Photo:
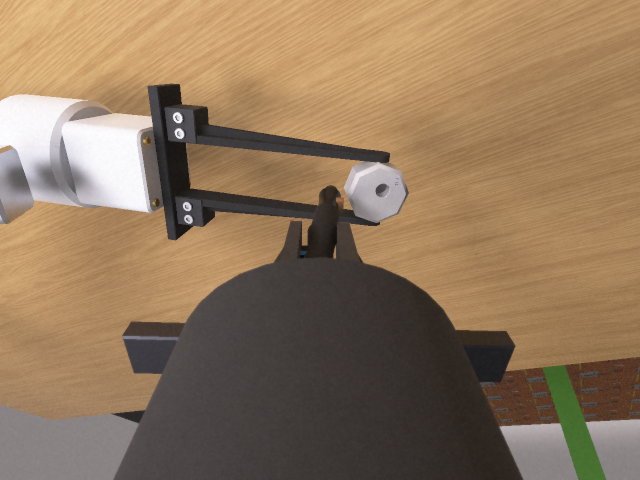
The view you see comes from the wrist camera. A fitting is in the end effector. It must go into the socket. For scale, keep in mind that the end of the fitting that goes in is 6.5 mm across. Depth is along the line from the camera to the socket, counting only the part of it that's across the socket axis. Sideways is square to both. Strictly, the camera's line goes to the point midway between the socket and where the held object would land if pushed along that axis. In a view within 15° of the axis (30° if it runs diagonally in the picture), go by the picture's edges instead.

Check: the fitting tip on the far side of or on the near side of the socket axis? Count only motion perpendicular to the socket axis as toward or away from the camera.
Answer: Near side

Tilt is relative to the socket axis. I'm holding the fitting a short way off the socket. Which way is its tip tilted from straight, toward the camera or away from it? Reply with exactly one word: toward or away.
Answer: toward
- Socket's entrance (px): [382, 190]
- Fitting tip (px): [331, 190]
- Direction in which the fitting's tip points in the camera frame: [0.11, -0.53, 0.84]
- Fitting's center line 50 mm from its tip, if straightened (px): [342, 231]
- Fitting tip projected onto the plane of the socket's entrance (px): [330, 189]
